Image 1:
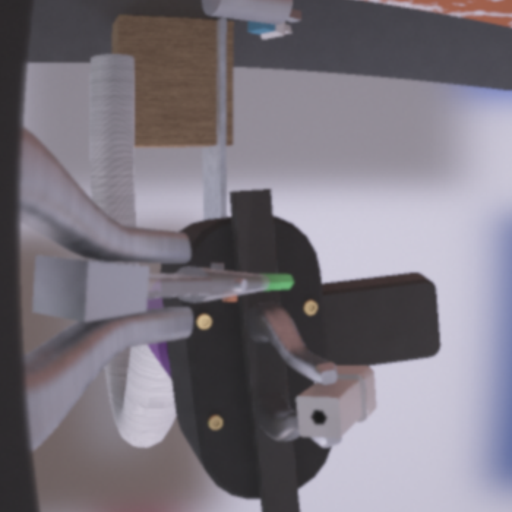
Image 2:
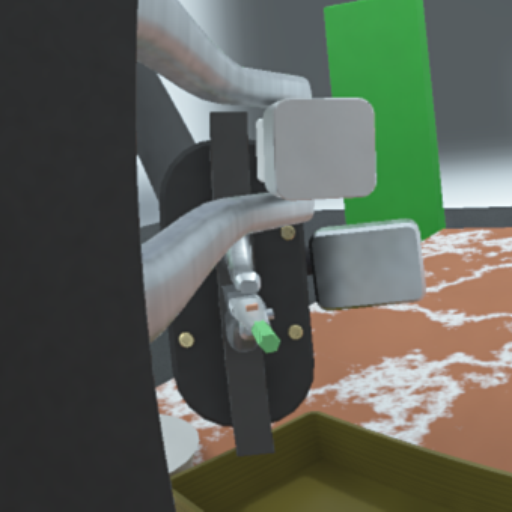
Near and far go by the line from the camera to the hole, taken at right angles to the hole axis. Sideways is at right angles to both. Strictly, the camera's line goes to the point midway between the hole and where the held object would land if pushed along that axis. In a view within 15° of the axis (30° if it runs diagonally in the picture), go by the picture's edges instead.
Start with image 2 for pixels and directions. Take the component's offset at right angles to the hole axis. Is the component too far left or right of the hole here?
left

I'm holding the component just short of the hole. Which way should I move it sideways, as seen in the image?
Right.

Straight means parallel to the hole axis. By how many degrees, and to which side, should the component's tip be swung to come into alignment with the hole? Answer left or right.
4 degrees, right

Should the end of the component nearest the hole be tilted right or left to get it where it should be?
right

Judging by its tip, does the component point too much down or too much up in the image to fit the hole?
up

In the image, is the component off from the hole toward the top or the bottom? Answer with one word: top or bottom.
bottom

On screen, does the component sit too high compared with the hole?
No

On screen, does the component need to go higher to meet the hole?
Yes
